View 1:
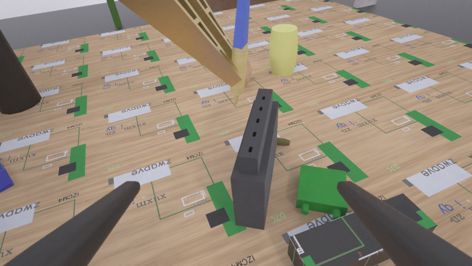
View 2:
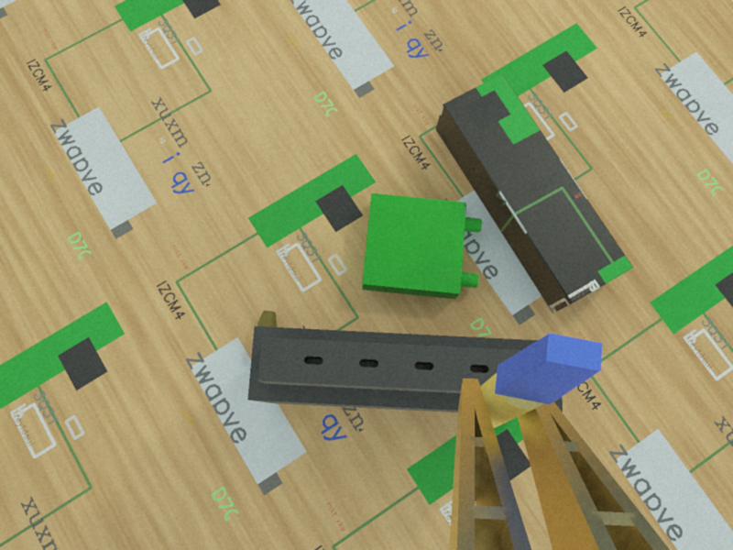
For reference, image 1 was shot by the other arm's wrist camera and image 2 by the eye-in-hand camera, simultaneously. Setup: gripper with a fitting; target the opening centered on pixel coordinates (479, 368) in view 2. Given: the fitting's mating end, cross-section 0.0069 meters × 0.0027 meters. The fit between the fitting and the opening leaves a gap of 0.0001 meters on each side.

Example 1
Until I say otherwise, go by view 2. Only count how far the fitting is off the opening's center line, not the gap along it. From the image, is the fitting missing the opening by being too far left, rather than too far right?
Yes
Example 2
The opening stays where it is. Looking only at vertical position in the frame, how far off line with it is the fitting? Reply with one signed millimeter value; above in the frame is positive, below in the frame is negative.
-16.3 mm
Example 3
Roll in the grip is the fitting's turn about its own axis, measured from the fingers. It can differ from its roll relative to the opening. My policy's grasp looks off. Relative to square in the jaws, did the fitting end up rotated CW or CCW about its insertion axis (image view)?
CW
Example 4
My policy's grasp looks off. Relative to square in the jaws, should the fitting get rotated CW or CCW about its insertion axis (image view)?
CCW
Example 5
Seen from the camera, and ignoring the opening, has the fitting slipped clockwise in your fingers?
Yes
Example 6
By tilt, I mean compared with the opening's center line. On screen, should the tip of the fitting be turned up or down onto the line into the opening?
up
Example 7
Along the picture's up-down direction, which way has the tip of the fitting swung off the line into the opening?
Downward
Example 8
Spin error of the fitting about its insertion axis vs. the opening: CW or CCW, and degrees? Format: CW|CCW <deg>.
CW 8.2
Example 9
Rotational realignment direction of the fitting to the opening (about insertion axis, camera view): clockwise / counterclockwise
counterclockwise
